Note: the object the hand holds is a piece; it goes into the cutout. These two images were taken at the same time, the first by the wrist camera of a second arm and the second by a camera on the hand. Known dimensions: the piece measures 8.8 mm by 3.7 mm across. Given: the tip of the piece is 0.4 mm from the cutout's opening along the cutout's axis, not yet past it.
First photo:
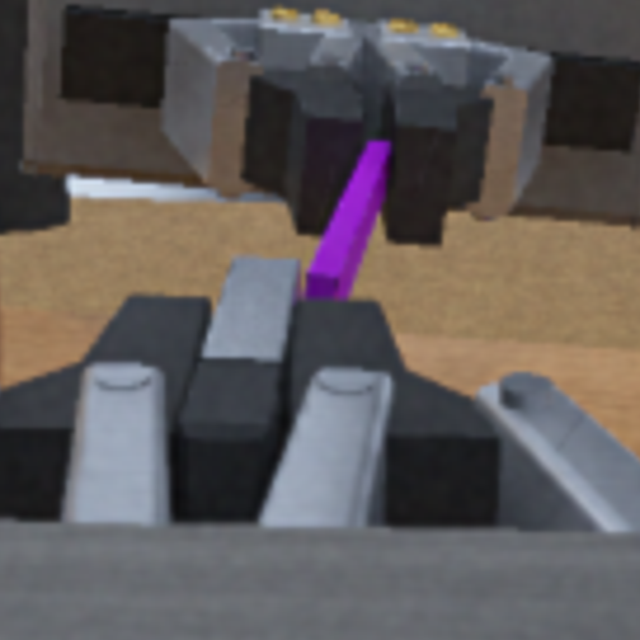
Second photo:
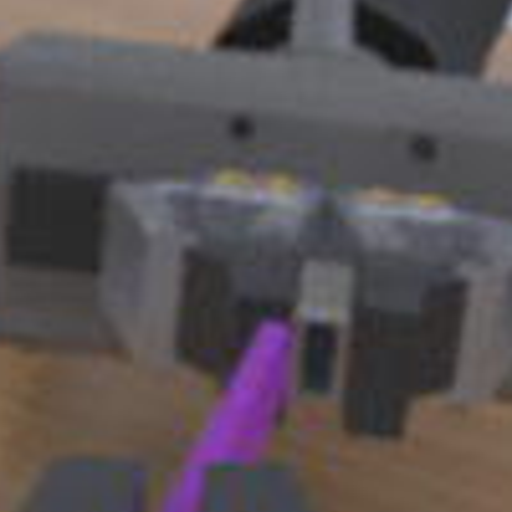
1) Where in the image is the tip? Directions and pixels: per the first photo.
[318, 311]
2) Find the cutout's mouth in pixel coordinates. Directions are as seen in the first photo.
[265, 311]
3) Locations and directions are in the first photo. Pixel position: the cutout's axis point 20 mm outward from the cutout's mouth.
[279, 253]
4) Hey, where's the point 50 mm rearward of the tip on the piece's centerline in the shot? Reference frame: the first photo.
[364, 199]
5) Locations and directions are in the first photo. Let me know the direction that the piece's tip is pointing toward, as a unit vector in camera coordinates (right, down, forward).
[-0.11, 0.23, -0.97]
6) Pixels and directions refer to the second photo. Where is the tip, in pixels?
[275, 354]
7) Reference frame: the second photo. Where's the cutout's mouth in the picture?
[318, 358]
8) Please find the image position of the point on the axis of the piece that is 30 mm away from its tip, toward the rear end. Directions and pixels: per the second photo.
[235, 435]
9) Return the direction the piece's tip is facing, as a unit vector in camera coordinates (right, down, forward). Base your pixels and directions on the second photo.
[0.16, -0.28, 0.94]
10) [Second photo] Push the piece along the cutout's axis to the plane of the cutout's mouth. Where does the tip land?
[275, 353]
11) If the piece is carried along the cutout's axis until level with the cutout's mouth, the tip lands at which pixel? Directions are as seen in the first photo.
[318, 313]
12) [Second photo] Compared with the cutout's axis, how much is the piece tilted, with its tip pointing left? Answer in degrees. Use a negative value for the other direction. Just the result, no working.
-5
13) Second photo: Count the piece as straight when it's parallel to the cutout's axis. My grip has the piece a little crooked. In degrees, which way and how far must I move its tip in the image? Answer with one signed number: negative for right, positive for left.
5°
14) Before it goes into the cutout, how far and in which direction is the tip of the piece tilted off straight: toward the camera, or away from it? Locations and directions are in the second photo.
2° toward the camera
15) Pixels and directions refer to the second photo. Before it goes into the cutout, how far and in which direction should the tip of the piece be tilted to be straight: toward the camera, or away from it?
2° away from the camera
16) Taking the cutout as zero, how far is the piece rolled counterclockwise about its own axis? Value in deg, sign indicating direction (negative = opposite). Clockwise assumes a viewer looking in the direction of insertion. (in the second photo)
5
